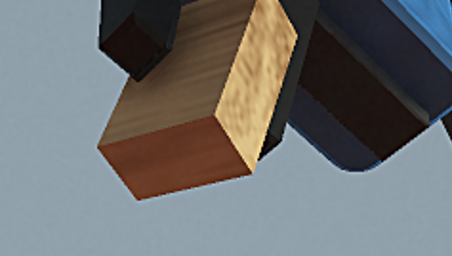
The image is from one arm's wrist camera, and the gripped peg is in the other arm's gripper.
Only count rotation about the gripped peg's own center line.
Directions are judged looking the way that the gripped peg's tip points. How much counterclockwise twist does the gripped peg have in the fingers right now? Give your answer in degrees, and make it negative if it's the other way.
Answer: 19
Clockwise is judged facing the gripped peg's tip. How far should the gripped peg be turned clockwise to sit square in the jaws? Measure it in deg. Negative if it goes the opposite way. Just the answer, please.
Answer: -19
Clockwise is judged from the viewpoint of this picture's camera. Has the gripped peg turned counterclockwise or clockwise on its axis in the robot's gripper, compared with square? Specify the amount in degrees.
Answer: 19° clockwise
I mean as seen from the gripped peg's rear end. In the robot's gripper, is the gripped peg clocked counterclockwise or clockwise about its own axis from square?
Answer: Counterclockwise
